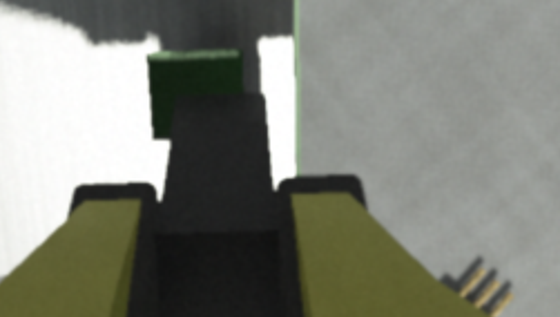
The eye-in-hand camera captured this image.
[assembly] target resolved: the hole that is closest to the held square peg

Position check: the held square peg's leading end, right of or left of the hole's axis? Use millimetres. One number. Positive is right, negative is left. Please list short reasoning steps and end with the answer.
Tip at (223, 136), hole at (195, 96)
Gap along the axis ≈ 8.9 mm
Pushed straight in, it lands at (223, 114)
Its miss has a component of 28.0 px right
Scale that way ≈ 6.35 px/mm
Offset = 28.0 / 6.35 = 4.4 mm
Final answer: 4.4
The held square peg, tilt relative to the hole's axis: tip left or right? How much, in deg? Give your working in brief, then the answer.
Tip at (223, 136)
50 mm back along its center line: (219, 278)
If it were straight, that would be at (221, 309)
The difference has a component of 4.0 px left
At about 8.79 px/mm, that's 4.0 / 8.79 = 0.5 mm
Its tail end leans asin(0.5 / 50) = 1° that way, so its tip points right
Final answer: Right, 1°
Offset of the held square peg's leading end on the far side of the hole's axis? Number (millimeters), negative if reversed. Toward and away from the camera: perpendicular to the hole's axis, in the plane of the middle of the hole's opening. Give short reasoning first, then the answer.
Tip at (223, 136), hole at (195, 96)
Gap along the axis ≈ 8.9 mm
Pushed straight in, it lands at (223, 114)
Its miss has a component of 17.2 px farther from the camera
Scale that way ≈ 5.93 px/mm
Offset = 17.2 / 5.93 = 2.9 mm
Final answer: 2.9
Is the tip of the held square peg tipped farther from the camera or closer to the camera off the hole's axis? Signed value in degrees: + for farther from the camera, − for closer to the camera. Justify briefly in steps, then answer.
If it were straight, the held square peg would be seen about 23° from end-on
It's seen about 19° from end-on
Its tail end leans 23 - 19 = 4° closer to the camera, so its tip points farther from the camera
Final answer: 4
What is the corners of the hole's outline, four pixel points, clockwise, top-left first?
(144, 52), (242, 48), (245, 138), (151, 142)
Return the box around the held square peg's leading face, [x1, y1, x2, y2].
[176, 92, 268, 179]
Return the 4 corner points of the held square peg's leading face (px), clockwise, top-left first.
(176, 95), (266, 92), (268, 176), (180, 179)
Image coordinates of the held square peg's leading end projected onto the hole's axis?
(194, 117)
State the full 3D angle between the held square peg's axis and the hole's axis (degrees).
5°
